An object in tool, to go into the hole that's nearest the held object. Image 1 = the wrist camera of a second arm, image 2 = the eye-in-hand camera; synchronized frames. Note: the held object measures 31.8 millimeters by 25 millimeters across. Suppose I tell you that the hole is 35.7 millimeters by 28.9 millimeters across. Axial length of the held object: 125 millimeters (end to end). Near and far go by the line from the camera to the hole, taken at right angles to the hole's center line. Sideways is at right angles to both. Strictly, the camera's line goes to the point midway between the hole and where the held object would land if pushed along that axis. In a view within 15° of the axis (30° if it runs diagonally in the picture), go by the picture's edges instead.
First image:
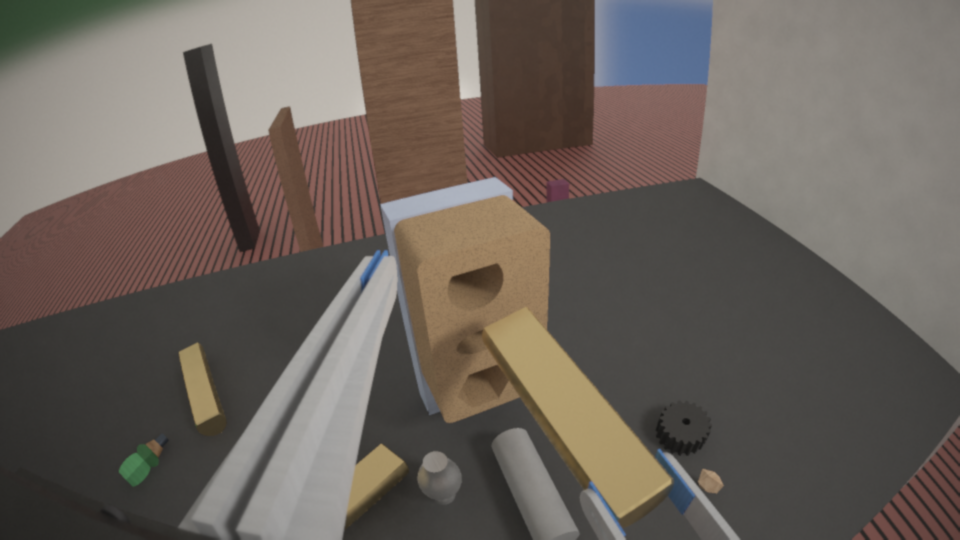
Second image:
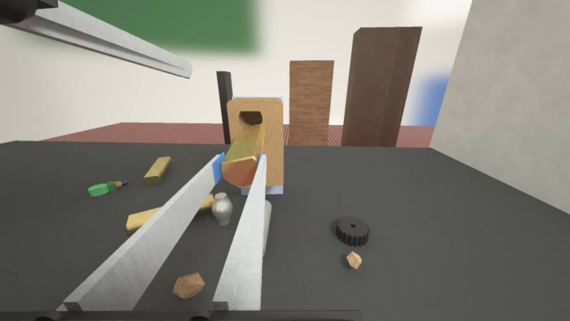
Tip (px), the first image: [507, 327]
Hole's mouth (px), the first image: [476, 285]
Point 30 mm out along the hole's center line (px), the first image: [498, 314]
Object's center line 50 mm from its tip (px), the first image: [552, 387]
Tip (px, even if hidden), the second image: [253, 131]
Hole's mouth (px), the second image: [250, 118]
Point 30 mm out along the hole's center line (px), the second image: [248, 122]
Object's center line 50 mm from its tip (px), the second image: [249, 142]
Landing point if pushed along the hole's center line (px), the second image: [255, 127]
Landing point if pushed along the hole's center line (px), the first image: [486, 300]
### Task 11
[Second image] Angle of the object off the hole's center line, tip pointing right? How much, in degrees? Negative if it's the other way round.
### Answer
0
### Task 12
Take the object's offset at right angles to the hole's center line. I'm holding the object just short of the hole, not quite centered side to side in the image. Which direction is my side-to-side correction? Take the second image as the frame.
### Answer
Leftward.
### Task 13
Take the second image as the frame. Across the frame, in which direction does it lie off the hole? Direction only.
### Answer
right
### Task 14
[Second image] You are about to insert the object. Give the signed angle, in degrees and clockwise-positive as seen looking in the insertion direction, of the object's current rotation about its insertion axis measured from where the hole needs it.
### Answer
-11°
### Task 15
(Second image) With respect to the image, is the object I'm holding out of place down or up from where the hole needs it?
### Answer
down
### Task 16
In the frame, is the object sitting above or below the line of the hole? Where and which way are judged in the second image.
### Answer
Below
